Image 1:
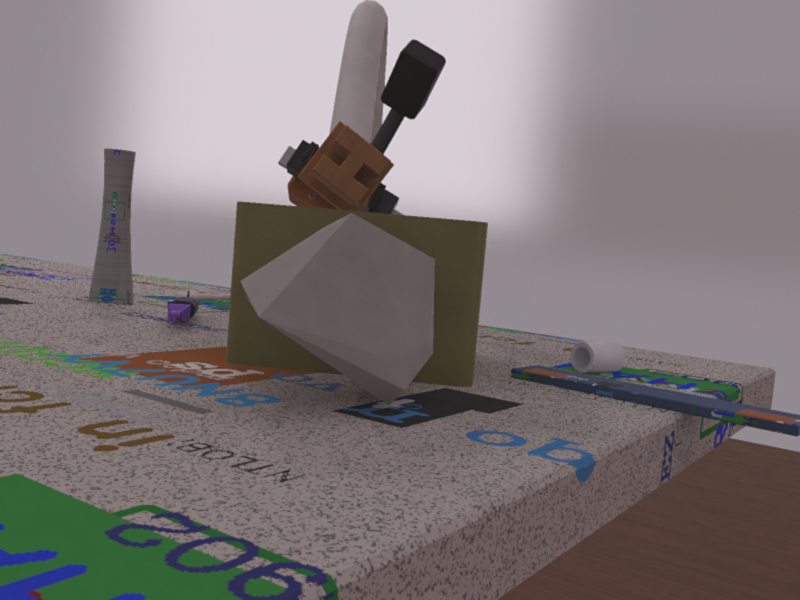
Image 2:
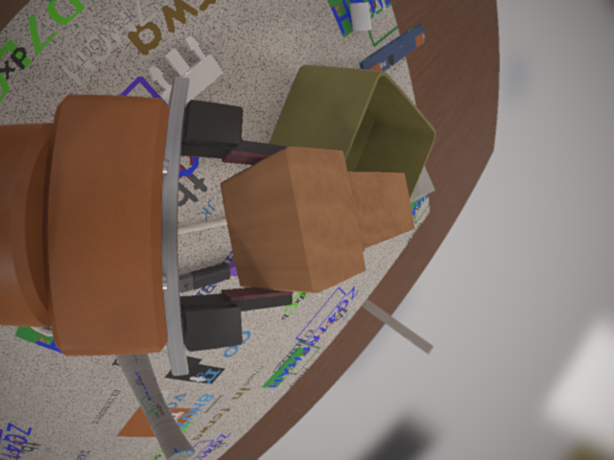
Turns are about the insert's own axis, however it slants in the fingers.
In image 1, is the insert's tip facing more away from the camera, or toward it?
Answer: Toward

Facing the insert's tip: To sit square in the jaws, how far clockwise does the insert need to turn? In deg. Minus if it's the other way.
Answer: -6.6

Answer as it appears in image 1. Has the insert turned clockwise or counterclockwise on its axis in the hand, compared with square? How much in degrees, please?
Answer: 6.6° clockwise

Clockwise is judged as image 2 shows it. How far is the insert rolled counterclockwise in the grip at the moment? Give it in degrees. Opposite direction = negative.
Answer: 6.6
